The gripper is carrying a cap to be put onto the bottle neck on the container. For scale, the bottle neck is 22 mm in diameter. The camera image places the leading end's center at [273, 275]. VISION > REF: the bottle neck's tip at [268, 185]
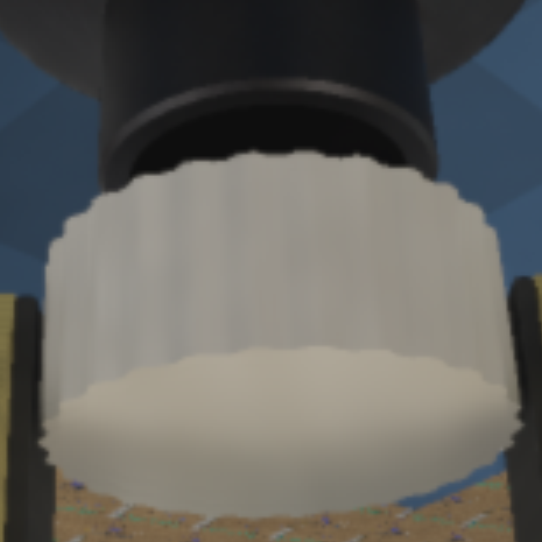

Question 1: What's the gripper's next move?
Shift the cap 1 mm nearer to the camera. Then slide it straight on.
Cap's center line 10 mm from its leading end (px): [280, 425]
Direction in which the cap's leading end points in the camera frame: [-0.05, -0.83, 0.56]
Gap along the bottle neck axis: 6 mm
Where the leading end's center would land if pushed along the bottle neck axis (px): [269, 189]
